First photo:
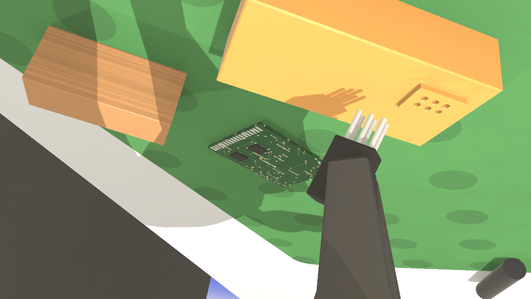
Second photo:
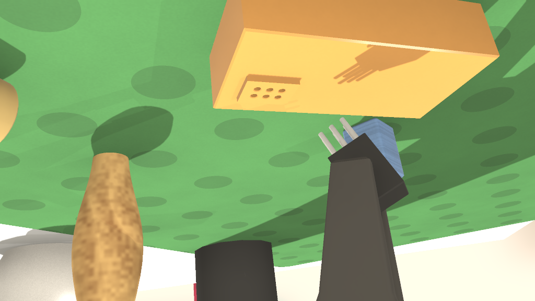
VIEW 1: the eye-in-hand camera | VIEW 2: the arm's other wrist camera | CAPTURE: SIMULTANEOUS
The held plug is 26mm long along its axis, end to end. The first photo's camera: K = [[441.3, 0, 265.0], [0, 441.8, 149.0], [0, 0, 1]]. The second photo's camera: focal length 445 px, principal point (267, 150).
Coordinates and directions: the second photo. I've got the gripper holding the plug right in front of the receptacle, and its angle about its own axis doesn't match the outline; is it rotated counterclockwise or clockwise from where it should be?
It's rotated 39° counterclockwise from where it should be.
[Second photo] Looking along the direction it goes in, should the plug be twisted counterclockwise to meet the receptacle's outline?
No.
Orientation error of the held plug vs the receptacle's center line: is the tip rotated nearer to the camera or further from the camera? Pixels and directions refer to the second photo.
Further
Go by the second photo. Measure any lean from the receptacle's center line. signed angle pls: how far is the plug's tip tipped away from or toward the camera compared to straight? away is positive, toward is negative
+15°
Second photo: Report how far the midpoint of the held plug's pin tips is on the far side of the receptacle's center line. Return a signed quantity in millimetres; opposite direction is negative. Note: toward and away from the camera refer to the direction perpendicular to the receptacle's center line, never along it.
+7.7
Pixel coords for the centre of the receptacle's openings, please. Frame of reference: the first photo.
(431, 105)
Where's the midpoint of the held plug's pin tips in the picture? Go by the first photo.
(373, 117)
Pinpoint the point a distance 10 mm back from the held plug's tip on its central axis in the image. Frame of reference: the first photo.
(357, 150)
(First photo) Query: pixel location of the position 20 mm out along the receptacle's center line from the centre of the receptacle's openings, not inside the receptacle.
(431, 169)
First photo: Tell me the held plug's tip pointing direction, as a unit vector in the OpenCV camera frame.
[0.46, -0.87, 0.14]
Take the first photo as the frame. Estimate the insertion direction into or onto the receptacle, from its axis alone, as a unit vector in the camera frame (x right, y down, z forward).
[0.17, -0.87, 0.46]
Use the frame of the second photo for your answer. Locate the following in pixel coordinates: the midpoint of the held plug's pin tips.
(332, 129)
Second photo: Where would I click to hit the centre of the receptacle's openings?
(268, 93)
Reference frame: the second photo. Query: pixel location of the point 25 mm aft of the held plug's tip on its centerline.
(384, 197)
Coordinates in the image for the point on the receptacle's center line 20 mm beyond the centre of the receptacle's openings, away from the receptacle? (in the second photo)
(276, 161)
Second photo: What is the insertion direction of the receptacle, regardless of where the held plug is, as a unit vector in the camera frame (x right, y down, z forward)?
[-0.11, -0.92, 0.38]
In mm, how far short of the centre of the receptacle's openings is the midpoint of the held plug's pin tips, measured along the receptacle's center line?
10.2 mm
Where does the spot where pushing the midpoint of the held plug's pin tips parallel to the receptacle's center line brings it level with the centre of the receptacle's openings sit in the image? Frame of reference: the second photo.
(326, 97)
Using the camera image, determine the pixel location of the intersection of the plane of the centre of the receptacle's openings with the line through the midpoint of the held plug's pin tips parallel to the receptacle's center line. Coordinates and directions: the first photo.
(375, 86)
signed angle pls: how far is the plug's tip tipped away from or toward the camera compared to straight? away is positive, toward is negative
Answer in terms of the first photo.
-12°
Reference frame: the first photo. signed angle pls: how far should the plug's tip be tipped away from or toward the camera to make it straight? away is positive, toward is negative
+12°
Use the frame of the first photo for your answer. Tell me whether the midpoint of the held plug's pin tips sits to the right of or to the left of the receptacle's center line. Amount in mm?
Left, 15.1 mm
